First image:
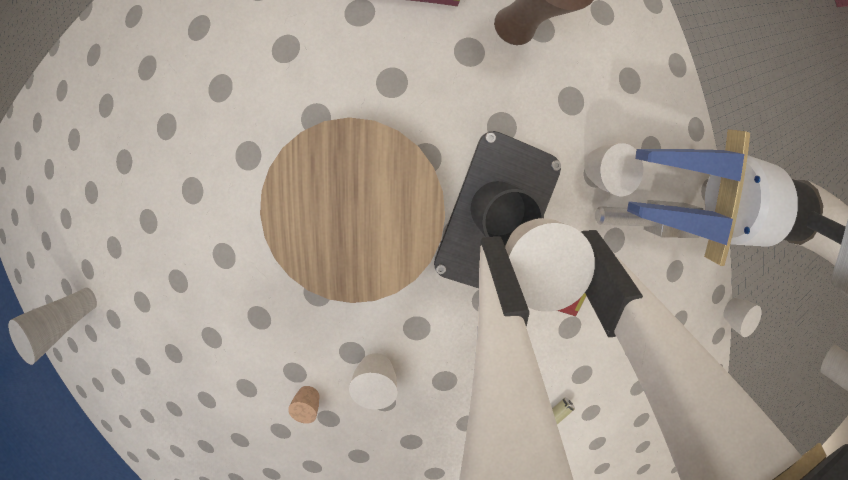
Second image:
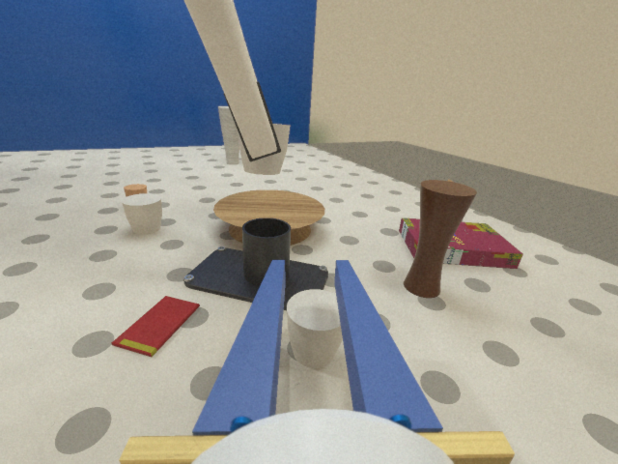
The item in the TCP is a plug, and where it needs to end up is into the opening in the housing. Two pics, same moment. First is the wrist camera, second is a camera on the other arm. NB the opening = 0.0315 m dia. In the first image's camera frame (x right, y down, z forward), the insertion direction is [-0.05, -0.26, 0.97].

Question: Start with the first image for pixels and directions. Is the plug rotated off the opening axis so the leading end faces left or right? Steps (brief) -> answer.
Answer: Leading end at [533, 247]
30 mm back along its center line: [551, 268]
If it were straight, that would be at [559, 271]
The difference has a component of 8.6 px left
At about 2.54 px/mm, that's 8.6 / 2.54 = 3.4 mm
Its tail end leans asin(3.4 / 30) = 7° that way, so its leading end points right
=> Right
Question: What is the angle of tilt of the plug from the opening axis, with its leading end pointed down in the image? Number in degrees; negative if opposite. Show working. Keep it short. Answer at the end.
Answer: Leading end at [533, 247]
30 mm back along its center line: [551, 268]
If it were straight, that would be at [559, 271]
The difference has a component of 3.2 px up in the image
At about 2.66 px/mm, that's 3.2 / 2.66 = 1.2 mm
Its tail end leans asin(1.2 / 30) = 2° that way, so its leading end points down in the image
=> 2
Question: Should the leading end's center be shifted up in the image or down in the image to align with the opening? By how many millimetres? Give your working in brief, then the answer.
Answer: Leading end at [533, 247], opening at [514, 221]
Gap along the axis ≈ 39.5 mm
Pushed straight in, it lands at [509, 227]
Its miss has a component of 5.9 px down in the image
Scale that way ≈ 1.83 px/mm
Offset = 5.9 / 1.83 = 3.2 mm
=> Up, 3.2 mm
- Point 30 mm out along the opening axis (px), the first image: [531, 235]
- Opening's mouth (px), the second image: [266, 227]
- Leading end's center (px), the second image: [262, 171]
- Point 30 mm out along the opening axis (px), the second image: [266, 186]
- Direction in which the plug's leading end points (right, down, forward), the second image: [-0.09, 0.94, 0.32]
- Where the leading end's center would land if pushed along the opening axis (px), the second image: [262, 225]
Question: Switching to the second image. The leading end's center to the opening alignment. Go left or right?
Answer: Right
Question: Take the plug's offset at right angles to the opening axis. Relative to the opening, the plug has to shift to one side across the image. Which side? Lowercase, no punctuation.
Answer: right
